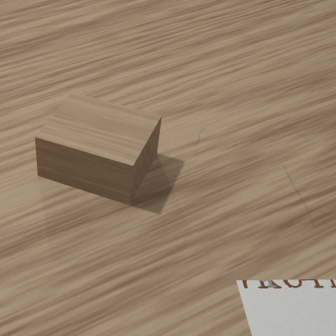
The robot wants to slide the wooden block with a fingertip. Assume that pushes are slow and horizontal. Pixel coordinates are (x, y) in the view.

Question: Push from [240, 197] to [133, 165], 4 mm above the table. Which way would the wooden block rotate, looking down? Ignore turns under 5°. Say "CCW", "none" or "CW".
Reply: none
